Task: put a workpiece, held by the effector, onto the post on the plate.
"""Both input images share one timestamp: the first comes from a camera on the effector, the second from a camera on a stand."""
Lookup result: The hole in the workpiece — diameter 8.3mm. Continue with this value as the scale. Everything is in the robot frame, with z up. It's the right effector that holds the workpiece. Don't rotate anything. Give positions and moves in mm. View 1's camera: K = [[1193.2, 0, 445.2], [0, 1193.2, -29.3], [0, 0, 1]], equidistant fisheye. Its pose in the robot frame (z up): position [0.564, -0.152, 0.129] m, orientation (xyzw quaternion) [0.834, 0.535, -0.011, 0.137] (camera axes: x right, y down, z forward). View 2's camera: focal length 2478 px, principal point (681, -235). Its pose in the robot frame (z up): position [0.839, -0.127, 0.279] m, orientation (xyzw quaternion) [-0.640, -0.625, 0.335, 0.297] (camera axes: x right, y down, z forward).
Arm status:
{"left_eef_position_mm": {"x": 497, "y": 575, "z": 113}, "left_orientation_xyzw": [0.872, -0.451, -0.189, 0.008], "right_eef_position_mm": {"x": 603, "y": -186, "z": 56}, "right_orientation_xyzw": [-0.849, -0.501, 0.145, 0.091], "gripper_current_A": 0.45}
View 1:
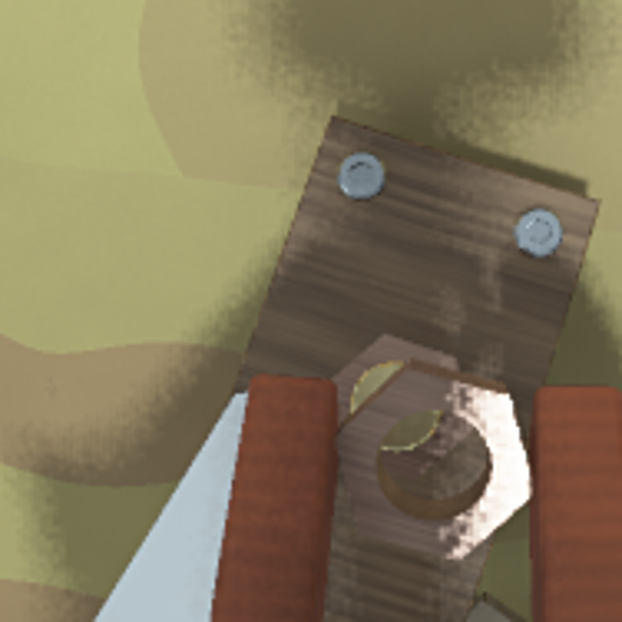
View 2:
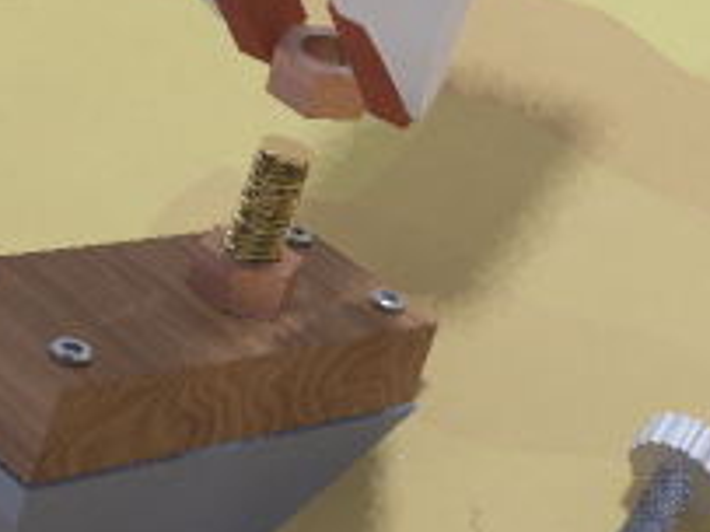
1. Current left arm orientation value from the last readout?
[0.872, -0.451, -0.189, 0.008]
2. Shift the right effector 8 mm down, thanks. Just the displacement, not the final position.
{"x": 0, "y": 0, "z": -8}
